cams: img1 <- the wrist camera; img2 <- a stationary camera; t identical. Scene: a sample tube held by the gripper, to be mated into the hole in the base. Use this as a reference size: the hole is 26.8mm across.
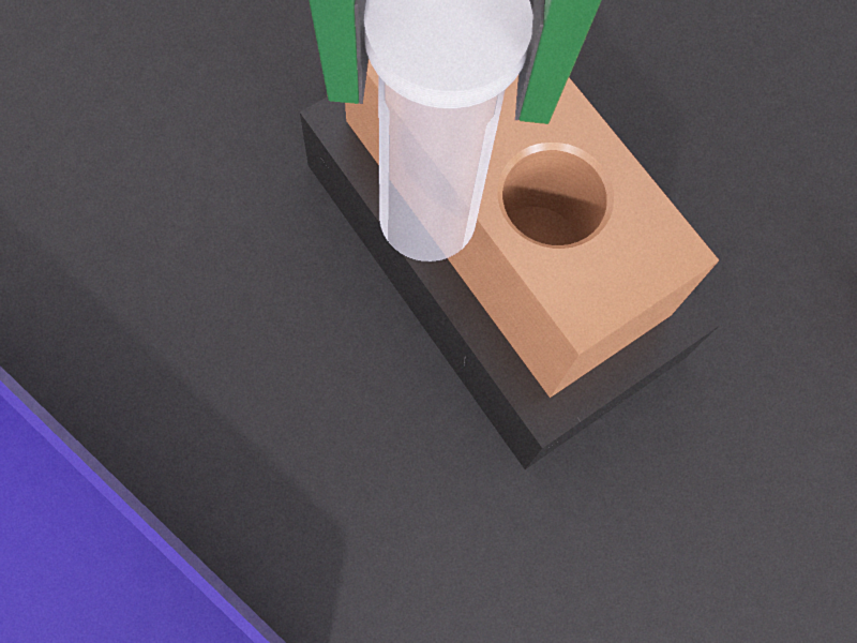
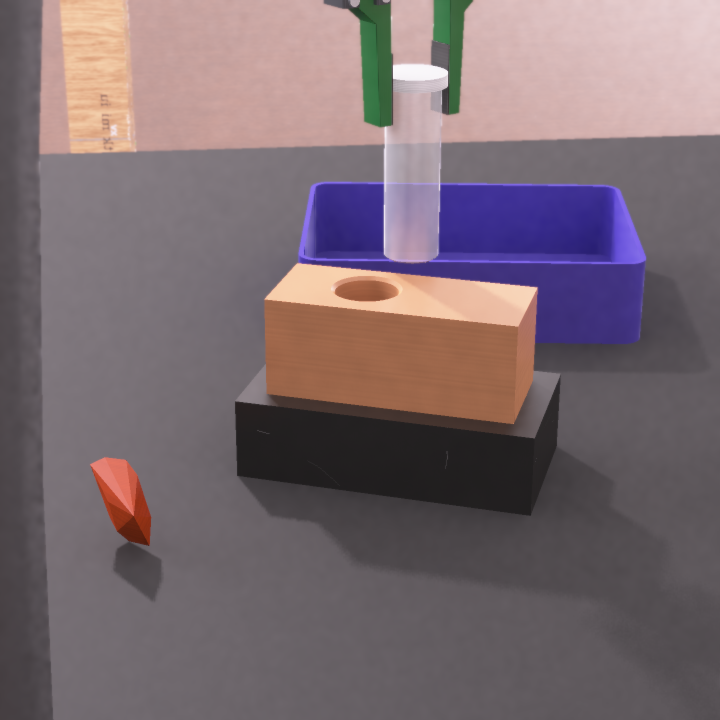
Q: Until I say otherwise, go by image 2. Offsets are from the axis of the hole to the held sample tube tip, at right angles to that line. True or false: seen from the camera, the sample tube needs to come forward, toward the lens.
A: True
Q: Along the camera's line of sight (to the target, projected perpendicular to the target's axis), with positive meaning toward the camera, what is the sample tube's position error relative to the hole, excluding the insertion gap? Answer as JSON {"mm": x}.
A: {"mm": -28.5}
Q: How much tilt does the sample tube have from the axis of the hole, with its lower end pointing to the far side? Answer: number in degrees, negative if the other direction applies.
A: 0
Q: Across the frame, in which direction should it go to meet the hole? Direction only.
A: left
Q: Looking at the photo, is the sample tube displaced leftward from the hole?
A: No
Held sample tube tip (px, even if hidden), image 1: (427, 218)
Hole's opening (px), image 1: (555, 194)
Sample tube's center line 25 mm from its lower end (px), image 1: (432, 170)
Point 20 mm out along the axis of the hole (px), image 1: (570, 156)
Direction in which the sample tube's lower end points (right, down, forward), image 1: [-0.04, 0.32, 0.95]
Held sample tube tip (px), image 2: (410, 255)
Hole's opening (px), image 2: (366, 288)
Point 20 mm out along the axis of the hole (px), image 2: (367, 243)
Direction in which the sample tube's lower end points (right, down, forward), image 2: [0.00, 0.92, 0.40]
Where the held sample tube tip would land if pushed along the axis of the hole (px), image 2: (410, 265)
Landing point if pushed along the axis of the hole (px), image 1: (427, 225)
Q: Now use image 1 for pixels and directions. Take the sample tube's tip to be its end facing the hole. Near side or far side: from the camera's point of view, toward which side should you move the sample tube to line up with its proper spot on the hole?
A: Far side
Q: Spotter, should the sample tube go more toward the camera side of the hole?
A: No
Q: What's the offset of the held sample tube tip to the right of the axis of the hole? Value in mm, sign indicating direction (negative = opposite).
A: -29.5
